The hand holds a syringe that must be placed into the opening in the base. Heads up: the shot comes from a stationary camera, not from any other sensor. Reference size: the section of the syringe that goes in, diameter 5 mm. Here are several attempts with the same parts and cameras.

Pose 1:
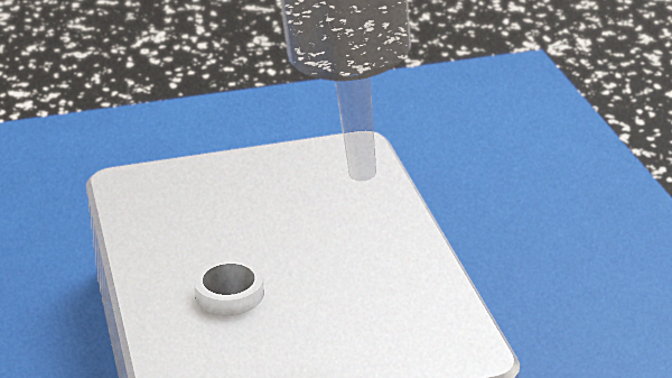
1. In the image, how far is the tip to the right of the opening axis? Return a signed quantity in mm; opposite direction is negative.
+20.5
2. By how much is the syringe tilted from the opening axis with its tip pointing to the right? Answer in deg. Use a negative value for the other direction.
+5
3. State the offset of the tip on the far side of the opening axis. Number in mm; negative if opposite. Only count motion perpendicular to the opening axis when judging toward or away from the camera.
-9.1
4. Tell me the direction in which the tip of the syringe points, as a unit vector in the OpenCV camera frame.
[0.08, 0.80, 0.60]

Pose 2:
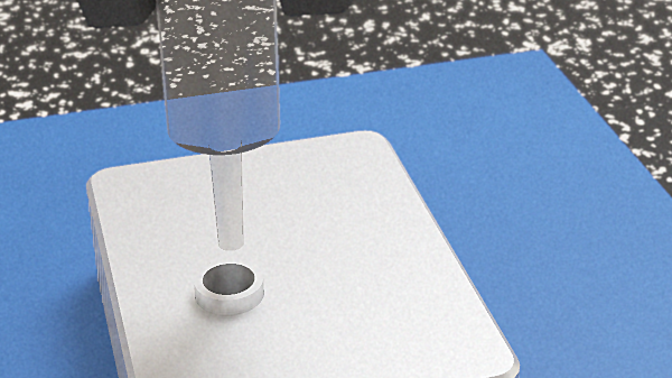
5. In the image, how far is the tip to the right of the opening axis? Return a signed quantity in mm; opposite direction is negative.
+0.7
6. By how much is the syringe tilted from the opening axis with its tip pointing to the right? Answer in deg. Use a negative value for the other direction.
0
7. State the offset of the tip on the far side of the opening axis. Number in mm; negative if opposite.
+0.3
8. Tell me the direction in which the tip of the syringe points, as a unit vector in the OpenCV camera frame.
[-0.01, 0.85, 0.53]

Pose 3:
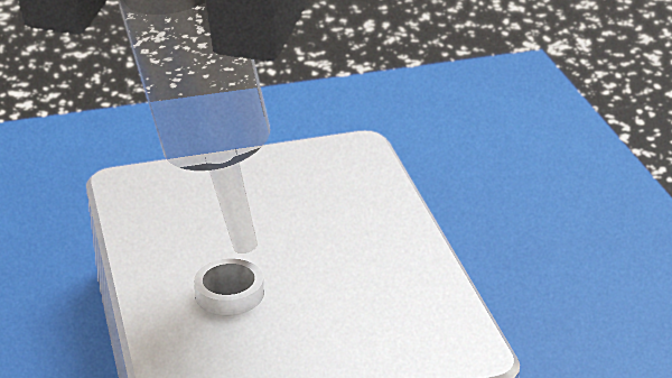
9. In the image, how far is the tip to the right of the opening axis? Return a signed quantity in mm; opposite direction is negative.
+2.9
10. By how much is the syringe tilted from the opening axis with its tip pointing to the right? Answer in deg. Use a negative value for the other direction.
+10
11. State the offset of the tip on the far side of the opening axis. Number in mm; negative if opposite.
+5.7
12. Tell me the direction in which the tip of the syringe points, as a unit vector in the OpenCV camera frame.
[0.15, 0.80, 0.58]

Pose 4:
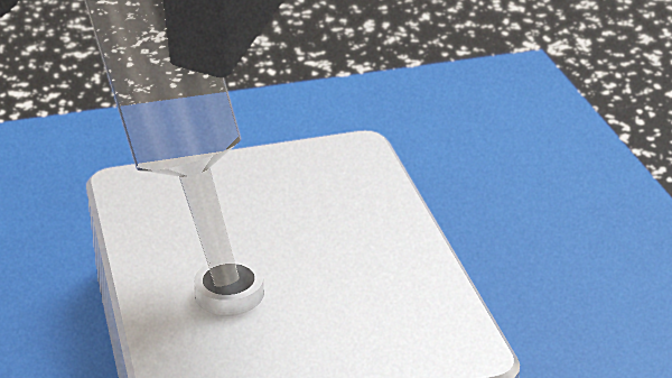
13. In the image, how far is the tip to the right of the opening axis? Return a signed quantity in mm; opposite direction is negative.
-0.3
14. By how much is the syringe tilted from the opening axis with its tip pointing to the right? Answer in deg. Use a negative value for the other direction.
+12
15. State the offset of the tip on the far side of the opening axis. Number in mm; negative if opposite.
-1.9
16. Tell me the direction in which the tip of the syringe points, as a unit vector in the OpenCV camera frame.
[0.25, 0.94, 0.22]

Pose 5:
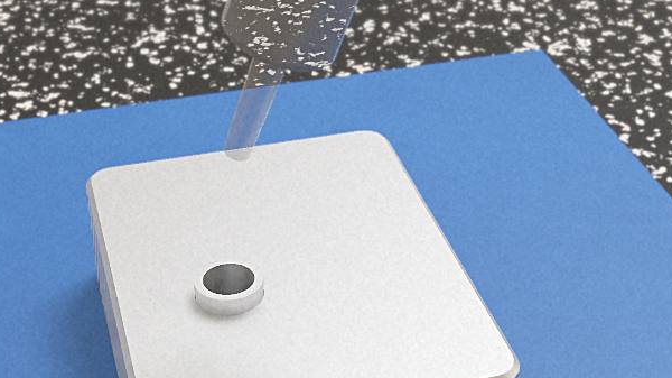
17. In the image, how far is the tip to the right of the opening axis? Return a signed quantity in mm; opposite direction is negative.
+2.3
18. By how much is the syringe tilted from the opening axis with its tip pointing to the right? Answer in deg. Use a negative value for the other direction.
-19
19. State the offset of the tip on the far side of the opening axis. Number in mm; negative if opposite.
-2.5
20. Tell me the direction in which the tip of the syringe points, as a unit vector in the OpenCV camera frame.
[-0.34, 0.76, 0.56]

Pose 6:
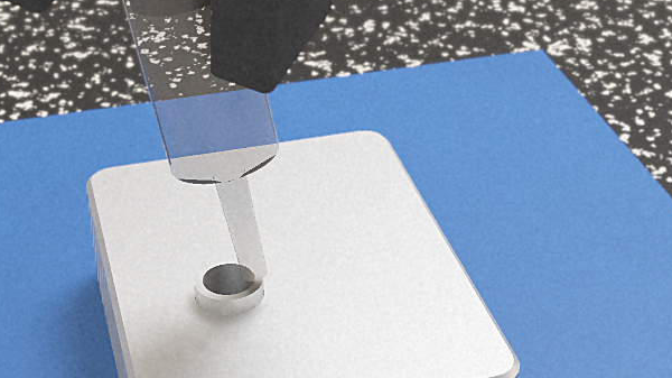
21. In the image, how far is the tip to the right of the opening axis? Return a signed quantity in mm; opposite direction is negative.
+4.2
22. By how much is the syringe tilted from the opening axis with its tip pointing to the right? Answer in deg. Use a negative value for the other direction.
+10
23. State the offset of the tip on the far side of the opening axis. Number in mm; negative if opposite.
-1.2
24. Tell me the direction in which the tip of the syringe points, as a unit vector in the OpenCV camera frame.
[0.17, 0.87, 0.46]

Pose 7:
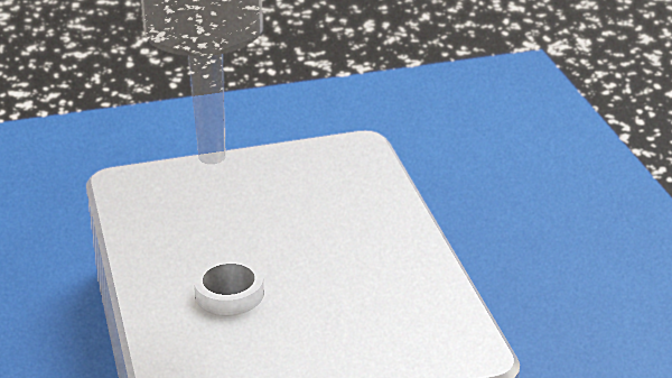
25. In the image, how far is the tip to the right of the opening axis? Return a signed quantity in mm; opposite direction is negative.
-1.3
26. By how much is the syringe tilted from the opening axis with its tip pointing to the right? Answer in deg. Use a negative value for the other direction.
0
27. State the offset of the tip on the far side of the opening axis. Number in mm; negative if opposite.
+0.2
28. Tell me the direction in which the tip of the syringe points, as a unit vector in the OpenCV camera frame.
[-0.01, 0.85, 0.53]

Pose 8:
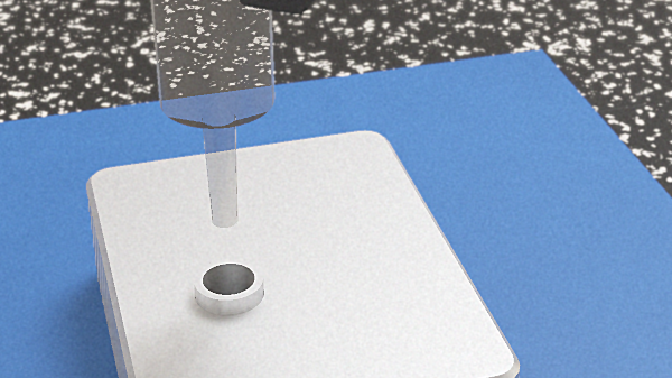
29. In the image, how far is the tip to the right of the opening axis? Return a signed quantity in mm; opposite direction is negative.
0.0
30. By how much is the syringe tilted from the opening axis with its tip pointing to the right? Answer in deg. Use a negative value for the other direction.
0
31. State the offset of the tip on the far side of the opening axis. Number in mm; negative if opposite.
0.0
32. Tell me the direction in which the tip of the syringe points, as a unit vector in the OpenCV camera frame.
[-0.01, 0.85, 0.53]
